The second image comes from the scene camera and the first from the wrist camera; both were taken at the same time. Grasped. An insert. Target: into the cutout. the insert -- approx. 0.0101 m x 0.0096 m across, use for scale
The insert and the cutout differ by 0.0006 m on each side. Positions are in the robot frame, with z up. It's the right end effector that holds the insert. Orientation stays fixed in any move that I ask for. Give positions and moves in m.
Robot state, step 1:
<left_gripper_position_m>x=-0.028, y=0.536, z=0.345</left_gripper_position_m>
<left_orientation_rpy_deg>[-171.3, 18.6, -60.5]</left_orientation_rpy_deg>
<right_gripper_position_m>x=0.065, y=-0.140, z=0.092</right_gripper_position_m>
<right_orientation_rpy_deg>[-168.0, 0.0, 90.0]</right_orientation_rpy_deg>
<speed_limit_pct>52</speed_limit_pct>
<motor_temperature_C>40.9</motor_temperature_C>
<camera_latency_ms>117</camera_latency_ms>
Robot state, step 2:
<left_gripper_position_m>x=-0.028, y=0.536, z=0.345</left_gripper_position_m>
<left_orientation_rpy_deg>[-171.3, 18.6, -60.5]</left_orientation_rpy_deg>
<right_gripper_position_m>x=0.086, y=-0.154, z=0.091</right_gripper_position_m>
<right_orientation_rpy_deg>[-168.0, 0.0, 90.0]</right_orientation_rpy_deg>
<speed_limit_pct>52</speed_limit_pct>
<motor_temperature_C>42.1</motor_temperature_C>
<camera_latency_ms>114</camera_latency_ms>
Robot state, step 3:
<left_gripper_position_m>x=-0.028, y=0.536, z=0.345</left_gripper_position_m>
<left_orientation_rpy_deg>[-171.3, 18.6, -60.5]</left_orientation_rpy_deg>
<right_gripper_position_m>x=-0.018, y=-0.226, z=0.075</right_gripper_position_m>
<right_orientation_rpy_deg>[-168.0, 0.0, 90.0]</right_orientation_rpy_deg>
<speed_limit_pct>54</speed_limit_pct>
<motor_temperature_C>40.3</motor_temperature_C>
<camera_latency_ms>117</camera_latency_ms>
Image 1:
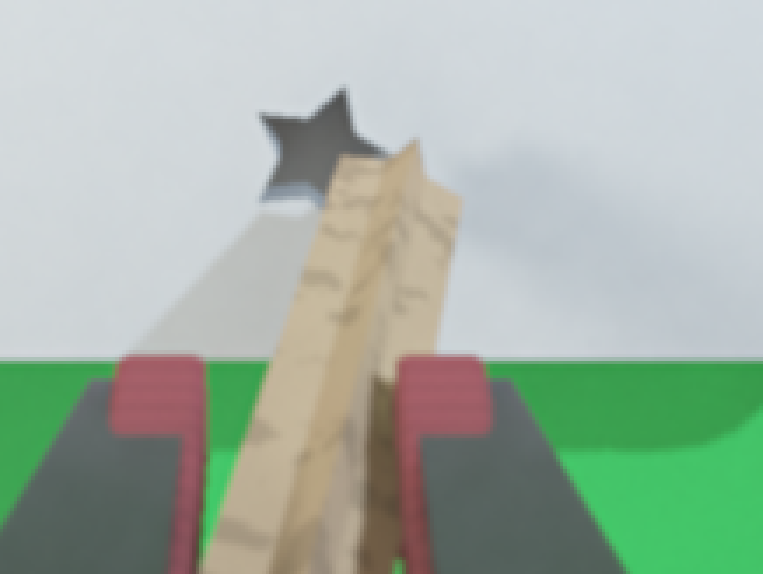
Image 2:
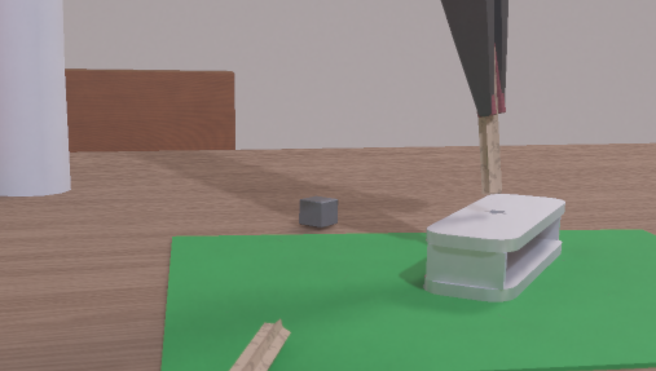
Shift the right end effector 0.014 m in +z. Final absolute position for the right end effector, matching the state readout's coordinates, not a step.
x=-0.018, y=-0.226, z=0.089
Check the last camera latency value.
117 ms
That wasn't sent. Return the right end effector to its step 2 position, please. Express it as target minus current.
x=0.104, y=0.072, z=0.016
